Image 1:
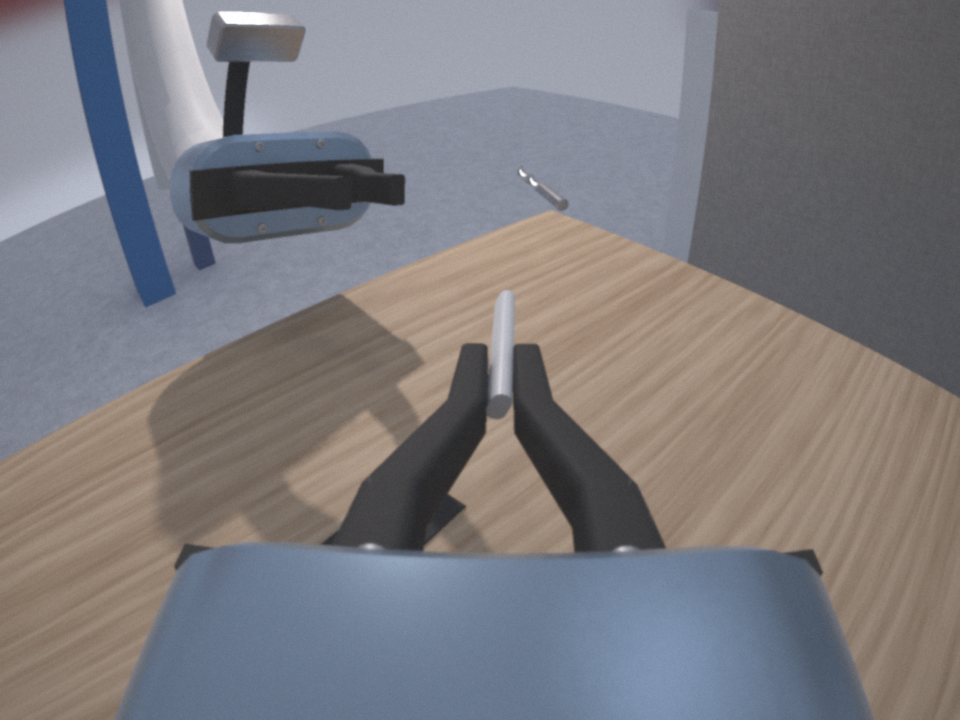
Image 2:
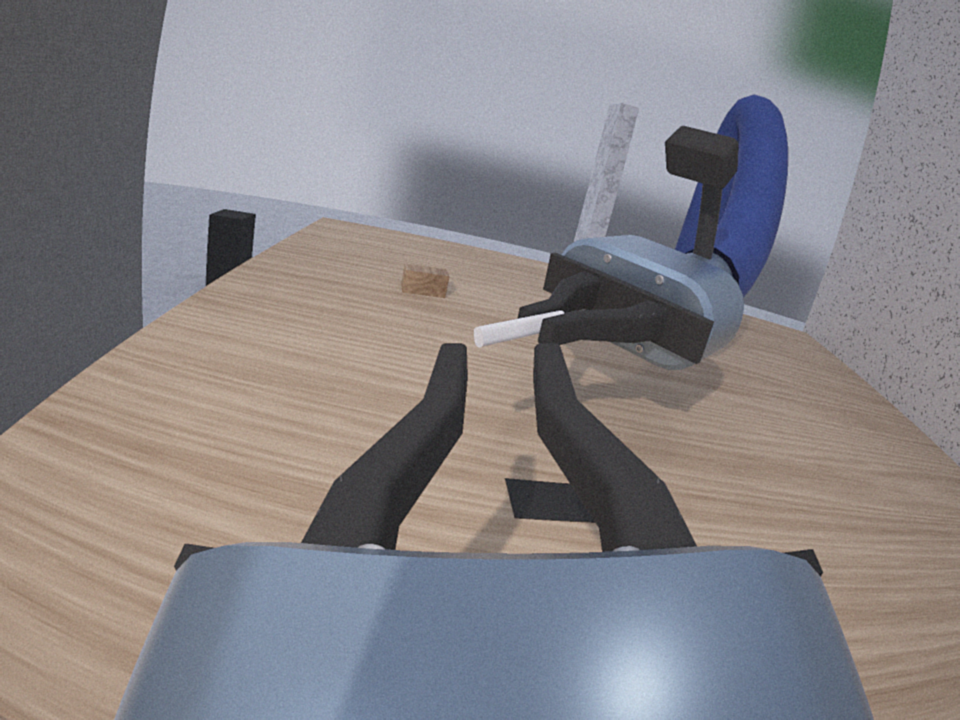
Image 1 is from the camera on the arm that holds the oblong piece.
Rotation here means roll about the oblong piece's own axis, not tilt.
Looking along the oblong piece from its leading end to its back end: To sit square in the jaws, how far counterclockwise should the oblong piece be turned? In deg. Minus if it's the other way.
-24.3

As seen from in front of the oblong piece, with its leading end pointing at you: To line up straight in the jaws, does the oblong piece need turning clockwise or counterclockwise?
Clockwise

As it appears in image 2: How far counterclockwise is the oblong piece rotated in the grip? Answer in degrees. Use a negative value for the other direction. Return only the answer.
+24.3

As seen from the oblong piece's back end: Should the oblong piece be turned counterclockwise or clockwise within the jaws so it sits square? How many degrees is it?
Counterclockwise, 24.3 degrees
